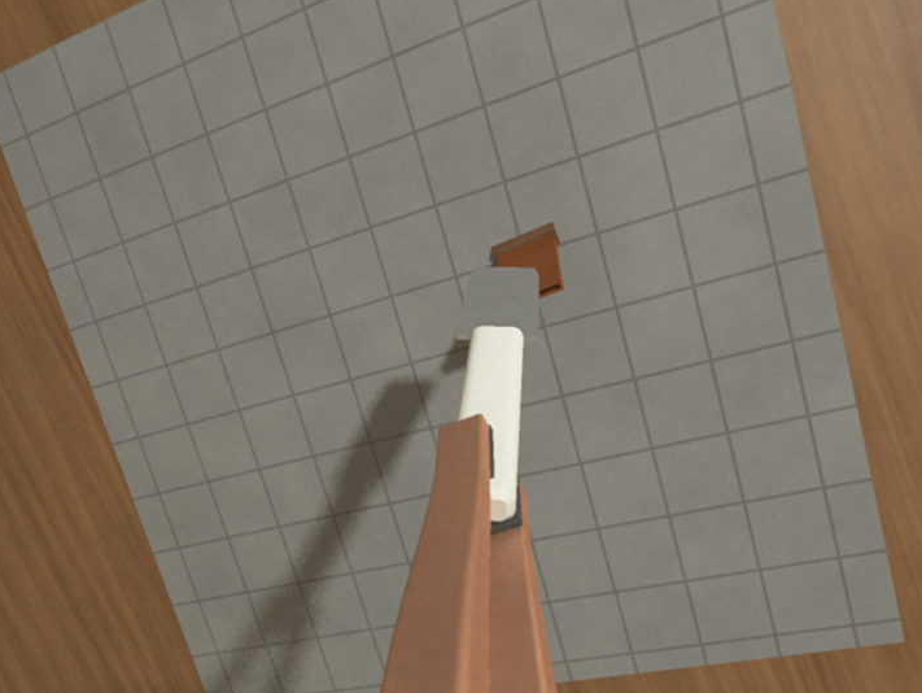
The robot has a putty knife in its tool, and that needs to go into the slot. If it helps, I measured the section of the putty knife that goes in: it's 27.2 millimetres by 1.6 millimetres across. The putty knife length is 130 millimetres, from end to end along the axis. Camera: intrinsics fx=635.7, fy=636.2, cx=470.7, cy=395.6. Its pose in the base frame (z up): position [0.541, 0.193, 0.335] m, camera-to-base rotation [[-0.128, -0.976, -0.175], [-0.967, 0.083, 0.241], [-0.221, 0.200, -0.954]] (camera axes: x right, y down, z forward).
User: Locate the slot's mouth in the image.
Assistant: [529, 297]

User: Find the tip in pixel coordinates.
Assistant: [504, 268]

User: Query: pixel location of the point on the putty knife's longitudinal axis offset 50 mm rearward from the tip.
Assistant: [497, 333]

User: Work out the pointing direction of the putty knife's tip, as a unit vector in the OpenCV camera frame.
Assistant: [0.09, -0.60, 0.80]

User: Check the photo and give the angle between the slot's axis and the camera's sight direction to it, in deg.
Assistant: 27 deg

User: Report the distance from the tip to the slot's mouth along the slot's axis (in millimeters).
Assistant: 19.3 mm

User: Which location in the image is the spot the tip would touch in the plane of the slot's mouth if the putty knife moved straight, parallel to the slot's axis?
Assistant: [505, 249]

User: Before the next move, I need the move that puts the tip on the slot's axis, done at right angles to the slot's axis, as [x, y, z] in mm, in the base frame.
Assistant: [-21.7, -6.7, -10.9]

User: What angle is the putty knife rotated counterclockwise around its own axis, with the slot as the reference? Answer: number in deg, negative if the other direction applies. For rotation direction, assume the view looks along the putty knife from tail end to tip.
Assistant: -23

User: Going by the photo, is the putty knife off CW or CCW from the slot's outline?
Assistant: It's off 23° CW.

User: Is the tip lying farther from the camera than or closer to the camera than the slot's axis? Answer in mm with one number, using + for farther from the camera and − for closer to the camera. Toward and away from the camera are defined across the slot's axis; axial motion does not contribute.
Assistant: -23.2

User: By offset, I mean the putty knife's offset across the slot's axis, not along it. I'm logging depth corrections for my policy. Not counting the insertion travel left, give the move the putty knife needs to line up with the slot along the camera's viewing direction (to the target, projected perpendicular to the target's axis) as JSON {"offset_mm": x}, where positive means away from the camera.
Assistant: {"offset_mm": 23.2}

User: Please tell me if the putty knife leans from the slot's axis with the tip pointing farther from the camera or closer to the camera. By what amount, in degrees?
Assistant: Closer, 1 deg

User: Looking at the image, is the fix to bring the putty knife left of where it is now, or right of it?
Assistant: The fix is to bring it right.

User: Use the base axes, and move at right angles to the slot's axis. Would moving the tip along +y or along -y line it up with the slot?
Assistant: -y

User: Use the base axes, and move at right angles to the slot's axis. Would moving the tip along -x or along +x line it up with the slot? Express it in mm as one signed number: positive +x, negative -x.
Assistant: -21.7

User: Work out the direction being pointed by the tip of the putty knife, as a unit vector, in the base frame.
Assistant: [0.43, 0.06, -0.90]

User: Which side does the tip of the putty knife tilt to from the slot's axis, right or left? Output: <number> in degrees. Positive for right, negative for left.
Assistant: 3

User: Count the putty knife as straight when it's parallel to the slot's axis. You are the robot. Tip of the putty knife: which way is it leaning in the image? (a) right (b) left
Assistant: a

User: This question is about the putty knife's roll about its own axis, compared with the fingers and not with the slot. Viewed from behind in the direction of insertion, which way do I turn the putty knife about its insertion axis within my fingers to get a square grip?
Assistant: Anticlockwise

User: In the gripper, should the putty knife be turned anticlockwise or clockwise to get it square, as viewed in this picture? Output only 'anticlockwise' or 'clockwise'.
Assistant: anticlockwise
